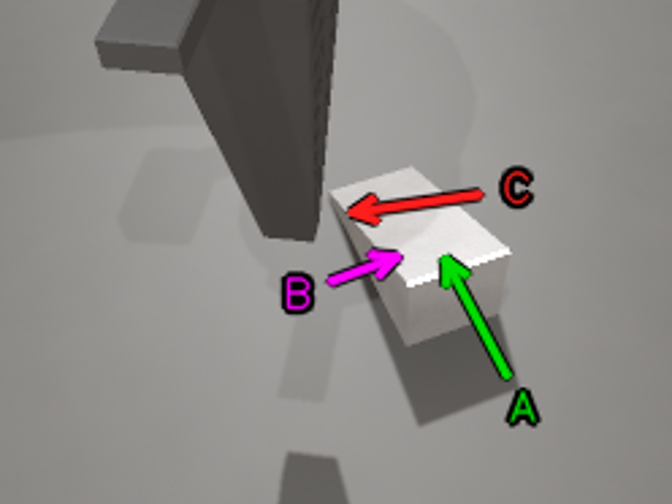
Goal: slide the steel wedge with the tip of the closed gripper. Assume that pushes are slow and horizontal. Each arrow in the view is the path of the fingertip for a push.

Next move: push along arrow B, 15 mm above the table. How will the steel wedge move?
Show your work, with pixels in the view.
The push goes from [331, 281] to [396, 257].
In the view, it goes mostly right.
The center of mass is at [422, 252]. Projected to the push's height, it's at [422, 247].
The push's line passes through the center of mass.
Pushing right, through the center of mass, slides it with almost no turn.
Answer: It slides along with almost no turn.
